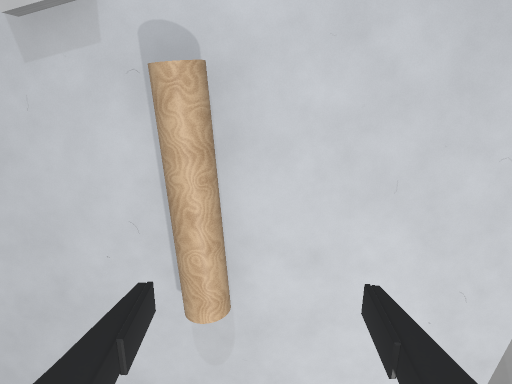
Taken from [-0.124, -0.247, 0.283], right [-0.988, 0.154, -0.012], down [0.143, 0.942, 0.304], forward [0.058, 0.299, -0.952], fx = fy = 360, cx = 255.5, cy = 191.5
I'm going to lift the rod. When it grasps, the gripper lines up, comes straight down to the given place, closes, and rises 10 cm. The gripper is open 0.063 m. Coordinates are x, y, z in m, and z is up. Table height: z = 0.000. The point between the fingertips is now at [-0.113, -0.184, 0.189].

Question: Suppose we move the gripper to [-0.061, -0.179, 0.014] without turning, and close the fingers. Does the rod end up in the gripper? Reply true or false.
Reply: true

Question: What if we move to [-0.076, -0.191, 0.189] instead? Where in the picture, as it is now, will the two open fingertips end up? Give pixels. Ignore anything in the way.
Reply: [31, 291] and [238, 294]

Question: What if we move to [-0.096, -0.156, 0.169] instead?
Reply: [143, 335] and [308, 337]

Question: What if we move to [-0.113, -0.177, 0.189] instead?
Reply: [159, 313] and [363, 316]

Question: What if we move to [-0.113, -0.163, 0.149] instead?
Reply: [192, 284] and [340, 286]
